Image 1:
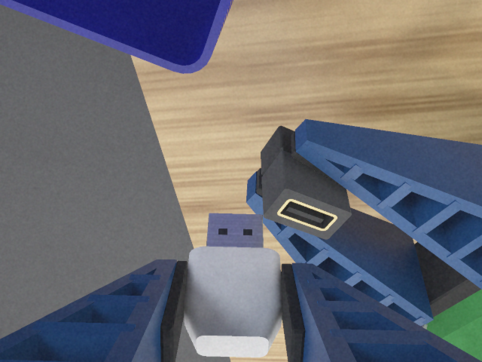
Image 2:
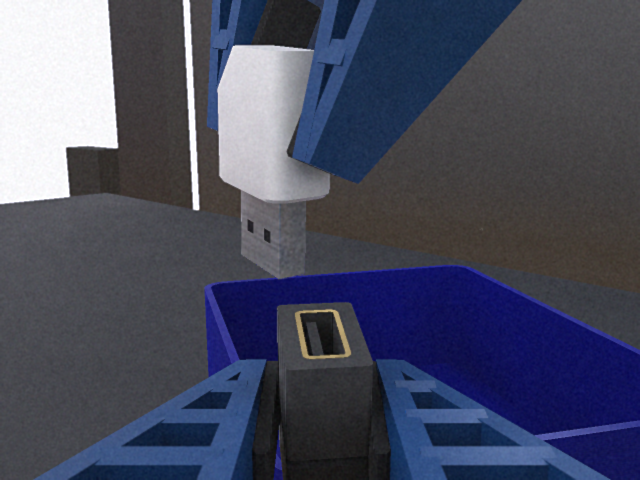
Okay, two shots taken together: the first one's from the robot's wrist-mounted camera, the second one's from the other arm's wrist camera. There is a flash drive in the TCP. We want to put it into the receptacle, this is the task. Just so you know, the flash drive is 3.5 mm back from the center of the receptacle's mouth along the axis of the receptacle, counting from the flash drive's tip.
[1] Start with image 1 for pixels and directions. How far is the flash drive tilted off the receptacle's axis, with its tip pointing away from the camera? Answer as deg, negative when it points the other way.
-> 1.6
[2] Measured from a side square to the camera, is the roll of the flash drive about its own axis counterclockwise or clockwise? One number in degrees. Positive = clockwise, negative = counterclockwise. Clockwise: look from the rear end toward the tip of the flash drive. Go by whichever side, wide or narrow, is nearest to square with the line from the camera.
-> 0.1
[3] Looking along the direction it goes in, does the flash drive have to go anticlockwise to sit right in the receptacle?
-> No
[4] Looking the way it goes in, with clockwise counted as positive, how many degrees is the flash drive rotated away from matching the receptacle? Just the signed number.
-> -25.7
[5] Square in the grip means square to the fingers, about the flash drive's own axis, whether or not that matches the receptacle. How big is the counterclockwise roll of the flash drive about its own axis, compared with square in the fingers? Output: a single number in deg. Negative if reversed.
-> 0.0
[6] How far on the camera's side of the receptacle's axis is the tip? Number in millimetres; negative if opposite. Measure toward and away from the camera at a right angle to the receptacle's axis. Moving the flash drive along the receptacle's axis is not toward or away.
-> 3.7
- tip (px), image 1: x=235, y=219
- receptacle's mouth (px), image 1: x=307, y=215
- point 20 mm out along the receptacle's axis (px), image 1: x=316, y=287
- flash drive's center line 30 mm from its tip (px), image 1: x=232, y=339
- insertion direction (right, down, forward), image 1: [0.00, -0.69, 0.73]
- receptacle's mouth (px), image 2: x=321, y=332
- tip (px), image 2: x=272, y=264
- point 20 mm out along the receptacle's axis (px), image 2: x=322, y=186
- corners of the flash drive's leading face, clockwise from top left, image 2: x=240, y=255, x=266, y=251, x=305, y=274, x=278, y=280
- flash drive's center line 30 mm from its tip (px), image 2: x=272, y=59
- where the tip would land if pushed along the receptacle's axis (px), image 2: x=272, y=286
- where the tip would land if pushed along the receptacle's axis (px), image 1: x=235, y=208
